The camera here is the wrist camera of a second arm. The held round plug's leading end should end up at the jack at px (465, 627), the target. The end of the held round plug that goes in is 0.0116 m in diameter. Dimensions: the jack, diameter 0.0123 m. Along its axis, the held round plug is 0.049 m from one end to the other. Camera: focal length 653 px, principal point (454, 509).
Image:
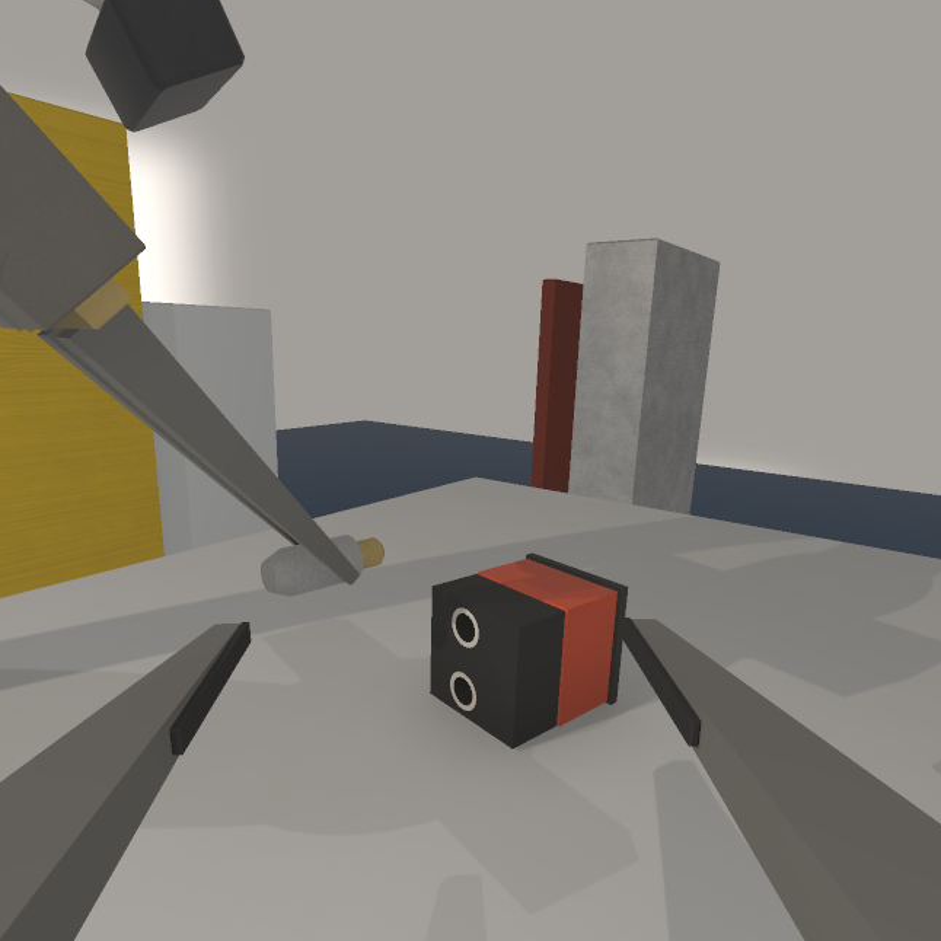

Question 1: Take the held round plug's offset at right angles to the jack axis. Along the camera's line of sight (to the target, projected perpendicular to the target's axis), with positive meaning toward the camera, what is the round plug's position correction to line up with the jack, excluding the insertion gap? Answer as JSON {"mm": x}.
{"mm": 13.2}
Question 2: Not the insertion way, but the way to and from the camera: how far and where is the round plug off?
13.2 mm too far from the camera
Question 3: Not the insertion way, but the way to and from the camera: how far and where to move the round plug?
13.2 mm closer to the camera
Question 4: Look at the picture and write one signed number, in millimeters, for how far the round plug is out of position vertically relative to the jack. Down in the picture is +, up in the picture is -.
-39.8 mm
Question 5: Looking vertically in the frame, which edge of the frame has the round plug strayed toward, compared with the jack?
The top edge
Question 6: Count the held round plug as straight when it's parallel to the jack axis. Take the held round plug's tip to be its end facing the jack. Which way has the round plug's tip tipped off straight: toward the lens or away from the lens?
Away from the lens, by 1.8°.
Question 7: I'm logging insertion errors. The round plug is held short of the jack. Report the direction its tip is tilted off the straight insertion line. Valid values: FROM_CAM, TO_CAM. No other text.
FROM_CAM
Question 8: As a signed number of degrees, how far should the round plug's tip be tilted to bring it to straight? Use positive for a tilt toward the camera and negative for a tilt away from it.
+1.8°
